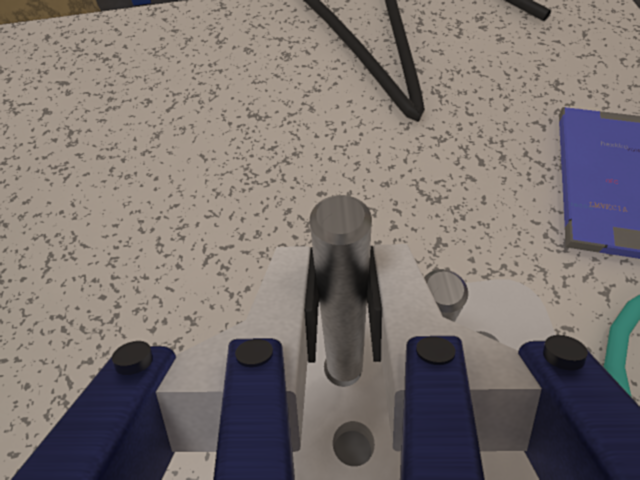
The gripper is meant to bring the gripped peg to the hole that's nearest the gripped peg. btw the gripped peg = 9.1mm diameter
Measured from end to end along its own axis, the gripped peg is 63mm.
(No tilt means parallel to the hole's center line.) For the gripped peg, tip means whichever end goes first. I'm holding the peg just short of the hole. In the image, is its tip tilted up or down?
Down
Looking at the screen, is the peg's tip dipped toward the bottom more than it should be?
Yes
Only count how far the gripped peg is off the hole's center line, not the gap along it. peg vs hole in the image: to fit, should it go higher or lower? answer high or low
high
